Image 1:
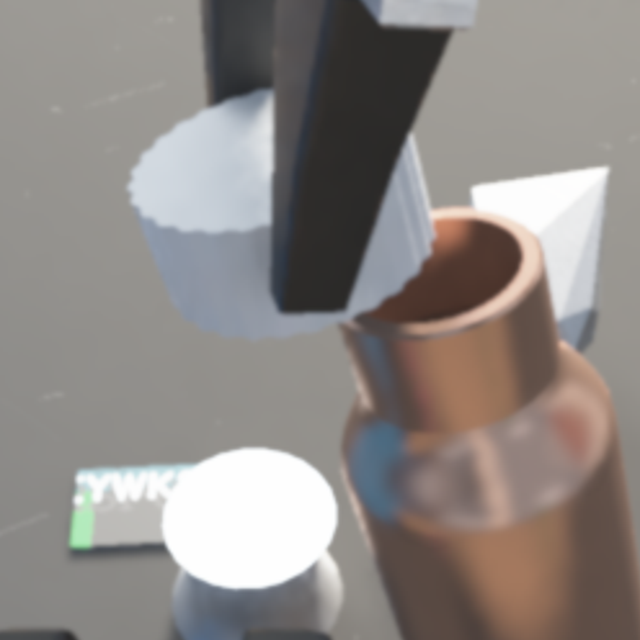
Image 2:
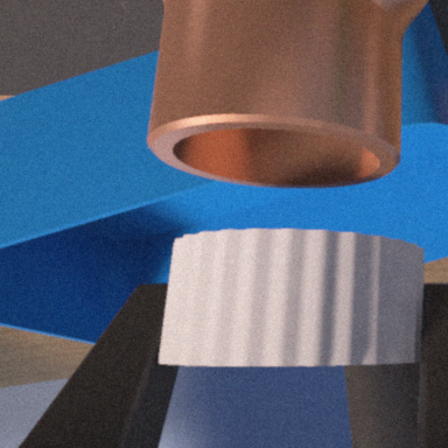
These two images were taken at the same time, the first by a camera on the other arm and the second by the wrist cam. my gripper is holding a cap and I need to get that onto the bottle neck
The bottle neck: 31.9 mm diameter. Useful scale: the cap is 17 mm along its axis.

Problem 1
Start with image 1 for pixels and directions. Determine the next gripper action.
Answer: Move the cap 18 mm to the right and 2 mm away from the viewer. Then slide it straight on.
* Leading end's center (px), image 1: (302, 254)
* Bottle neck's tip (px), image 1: (435, 267)
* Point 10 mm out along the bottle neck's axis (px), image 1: (420, 210)
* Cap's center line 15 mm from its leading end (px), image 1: (271, 162)
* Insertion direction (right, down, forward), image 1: [0.18, 0.75, 0.64]
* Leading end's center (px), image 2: (305, 249)
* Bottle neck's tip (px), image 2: (280, 161)
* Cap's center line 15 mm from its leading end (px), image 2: (298, 349)
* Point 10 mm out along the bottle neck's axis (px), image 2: (275, 236)
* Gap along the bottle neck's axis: 9 mm
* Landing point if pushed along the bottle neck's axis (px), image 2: (308, 192)
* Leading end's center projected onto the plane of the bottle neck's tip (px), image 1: (319, 307)
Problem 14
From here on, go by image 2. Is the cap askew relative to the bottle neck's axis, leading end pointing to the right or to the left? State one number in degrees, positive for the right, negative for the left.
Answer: +0.7
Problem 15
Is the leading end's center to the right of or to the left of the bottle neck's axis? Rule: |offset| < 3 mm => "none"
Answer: Right
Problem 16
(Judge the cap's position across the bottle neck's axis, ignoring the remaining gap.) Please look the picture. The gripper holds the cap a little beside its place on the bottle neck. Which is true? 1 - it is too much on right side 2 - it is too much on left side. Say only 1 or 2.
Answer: 1
